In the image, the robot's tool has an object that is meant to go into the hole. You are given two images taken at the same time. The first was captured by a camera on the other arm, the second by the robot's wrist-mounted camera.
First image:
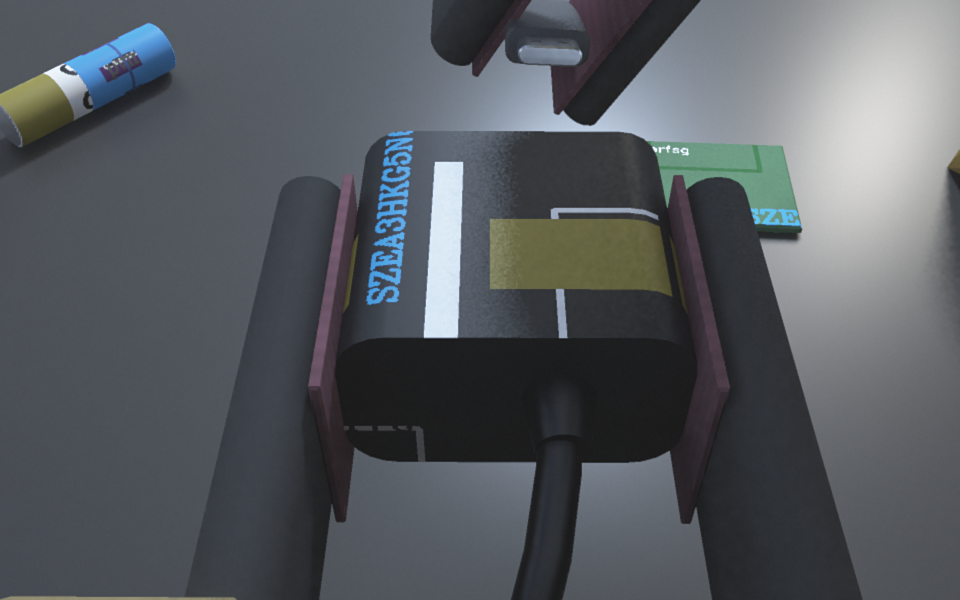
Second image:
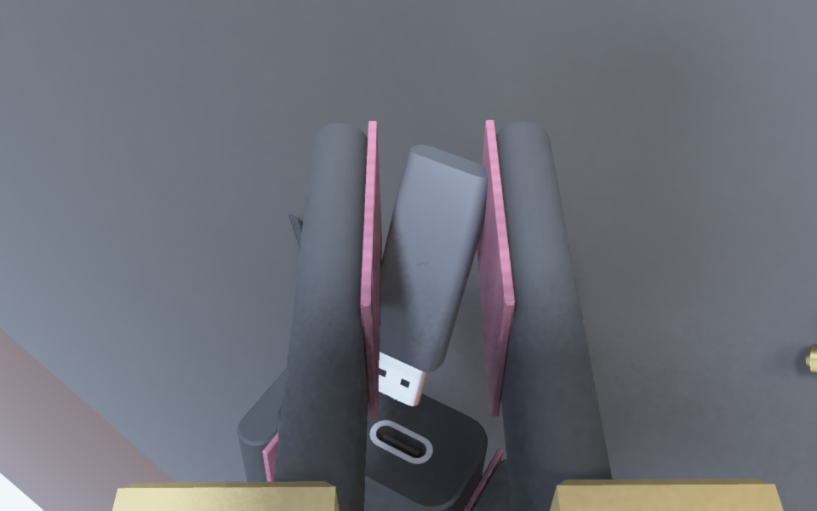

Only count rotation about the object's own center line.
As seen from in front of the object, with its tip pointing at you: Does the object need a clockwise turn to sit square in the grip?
yes

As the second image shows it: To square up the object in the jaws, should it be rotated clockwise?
no

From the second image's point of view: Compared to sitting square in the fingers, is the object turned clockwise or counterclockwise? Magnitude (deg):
clockwise, 25.2 degrees

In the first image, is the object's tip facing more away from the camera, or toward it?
toward
